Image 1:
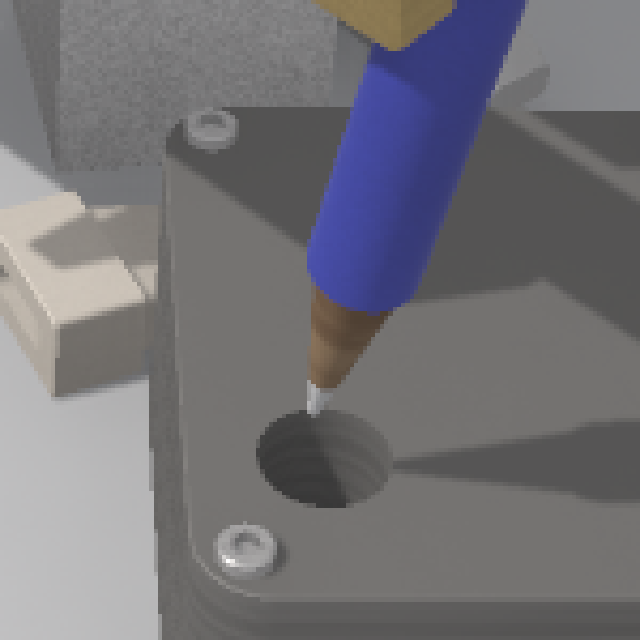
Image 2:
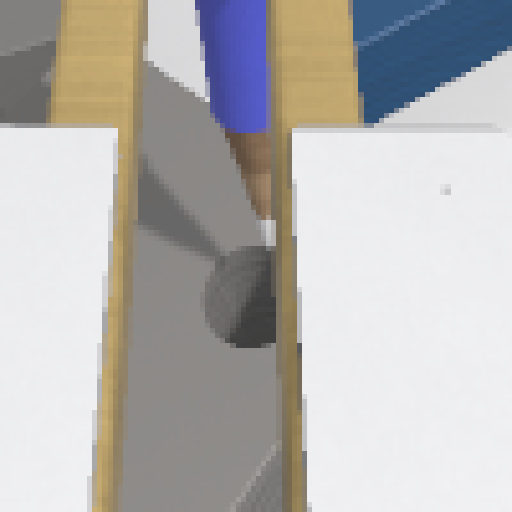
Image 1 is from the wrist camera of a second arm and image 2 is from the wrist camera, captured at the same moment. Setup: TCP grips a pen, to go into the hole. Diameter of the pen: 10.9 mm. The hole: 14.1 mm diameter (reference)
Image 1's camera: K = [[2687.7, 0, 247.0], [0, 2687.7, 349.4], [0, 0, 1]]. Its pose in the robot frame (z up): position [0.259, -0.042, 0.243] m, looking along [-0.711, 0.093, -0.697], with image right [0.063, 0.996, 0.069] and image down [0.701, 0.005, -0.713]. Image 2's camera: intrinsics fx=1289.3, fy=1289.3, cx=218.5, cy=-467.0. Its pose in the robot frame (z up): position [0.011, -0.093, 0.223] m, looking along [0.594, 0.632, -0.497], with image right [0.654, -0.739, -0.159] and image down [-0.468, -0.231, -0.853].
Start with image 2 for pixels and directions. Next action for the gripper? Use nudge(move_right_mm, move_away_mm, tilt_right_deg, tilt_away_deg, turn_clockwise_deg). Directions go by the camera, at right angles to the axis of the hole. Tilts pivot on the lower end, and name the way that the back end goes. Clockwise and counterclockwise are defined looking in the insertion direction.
nudge(-4.0, -0.1, -5, -10, 0)
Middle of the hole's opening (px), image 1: (324, 457)
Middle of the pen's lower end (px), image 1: (313, 411)
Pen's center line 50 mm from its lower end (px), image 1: (428, 81)
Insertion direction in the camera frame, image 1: [-0.07, 0.71, 0.70]
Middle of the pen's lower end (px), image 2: (270, 243)
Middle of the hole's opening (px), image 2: (252, 295)
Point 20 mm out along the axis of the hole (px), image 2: (230, 210)
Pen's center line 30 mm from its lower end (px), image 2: (247, 64)
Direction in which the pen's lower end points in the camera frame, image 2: [0.11, 0.94, 0.32]
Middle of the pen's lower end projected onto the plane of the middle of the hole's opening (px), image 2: (280, 286)
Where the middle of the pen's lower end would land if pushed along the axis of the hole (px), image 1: (304, 480)
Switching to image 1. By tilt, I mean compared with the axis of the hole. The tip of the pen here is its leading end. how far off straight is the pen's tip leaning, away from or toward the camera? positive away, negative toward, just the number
+9°
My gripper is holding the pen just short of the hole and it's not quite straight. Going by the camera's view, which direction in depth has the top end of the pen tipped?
Toward the camera
